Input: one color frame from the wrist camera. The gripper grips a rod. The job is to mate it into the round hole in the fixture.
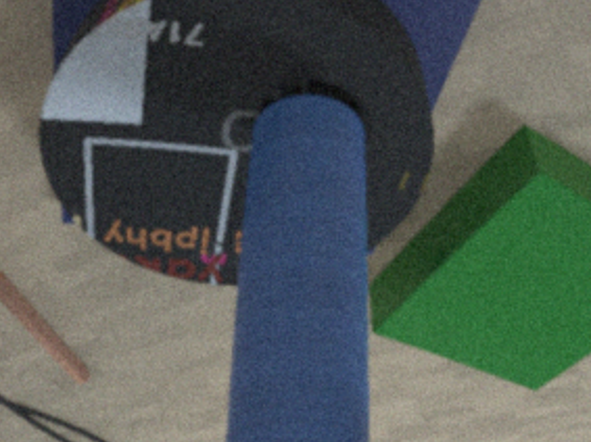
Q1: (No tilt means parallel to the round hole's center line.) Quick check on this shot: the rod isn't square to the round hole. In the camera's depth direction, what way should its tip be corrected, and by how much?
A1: Away from the camera, 6°
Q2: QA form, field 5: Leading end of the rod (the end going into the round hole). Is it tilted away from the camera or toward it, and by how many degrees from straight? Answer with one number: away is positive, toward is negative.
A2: -6°
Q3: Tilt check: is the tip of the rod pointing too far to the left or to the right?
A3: right
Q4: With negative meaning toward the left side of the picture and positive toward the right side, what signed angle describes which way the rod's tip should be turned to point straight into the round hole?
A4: -2°
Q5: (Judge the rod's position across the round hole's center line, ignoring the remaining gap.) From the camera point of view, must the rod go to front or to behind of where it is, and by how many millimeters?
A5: To behind, 7.0 mm
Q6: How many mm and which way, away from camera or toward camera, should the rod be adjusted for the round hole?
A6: 7.0 mm away from the camera.
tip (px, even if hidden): (308, 130)
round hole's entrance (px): (310, 127)
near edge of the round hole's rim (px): (310, 84)
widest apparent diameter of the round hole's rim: 107 px
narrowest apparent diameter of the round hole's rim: 82 px
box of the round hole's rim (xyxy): [256, 85, 363, 167]
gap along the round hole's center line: 10.7 mm
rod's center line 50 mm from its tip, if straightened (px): (309, 284)
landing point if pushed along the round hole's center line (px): (308, 106)
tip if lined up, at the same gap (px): (310, 152)
